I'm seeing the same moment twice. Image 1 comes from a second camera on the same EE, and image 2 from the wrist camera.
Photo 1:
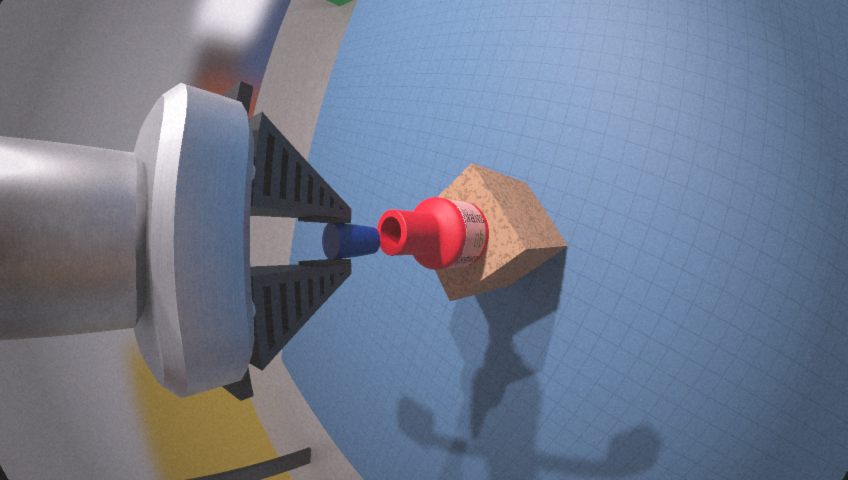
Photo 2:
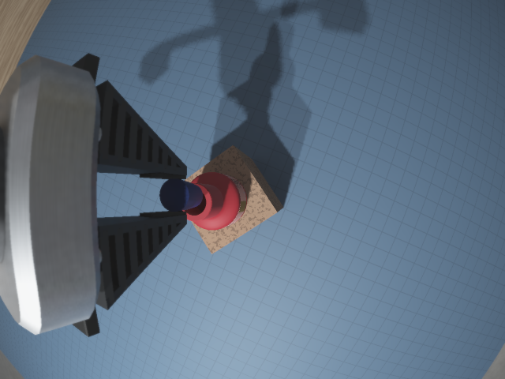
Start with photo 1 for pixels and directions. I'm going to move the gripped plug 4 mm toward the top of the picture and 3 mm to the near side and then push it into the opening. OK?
Yes. It's already straight, so go ahead.

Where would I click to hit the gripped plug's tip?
(372, 240)

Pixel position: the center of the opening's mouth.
(390, 232)

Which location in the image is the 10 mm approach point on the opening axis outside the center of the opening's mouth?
(374, 232)

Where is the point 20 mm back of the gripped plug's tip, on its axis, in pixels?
(335, 241)

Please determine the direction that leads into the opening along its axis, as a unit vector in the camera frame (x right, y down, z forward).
[0.68, 0.01, 0.73]

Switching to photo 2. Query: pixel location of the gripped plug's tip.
(192, 195)

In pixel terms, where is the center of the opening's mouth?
(193, 202)

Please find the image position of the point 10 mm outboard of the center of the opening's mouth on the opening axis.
(186, 202)

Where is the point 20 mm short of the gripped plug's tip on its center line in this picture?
(176, 195)

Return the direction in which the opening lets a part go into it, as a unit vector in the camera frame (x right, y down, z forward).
[0.17, 0.02, 0.98]

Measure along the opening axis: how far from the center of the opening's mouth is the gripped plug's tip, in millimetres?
9 mm

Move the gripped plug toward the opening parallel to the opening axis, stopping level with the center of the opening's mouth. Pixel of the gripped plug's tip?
(198, 195)

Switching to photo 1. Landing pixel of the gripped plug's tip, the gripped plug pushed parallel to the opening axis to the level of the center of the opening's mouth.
(386, 240)
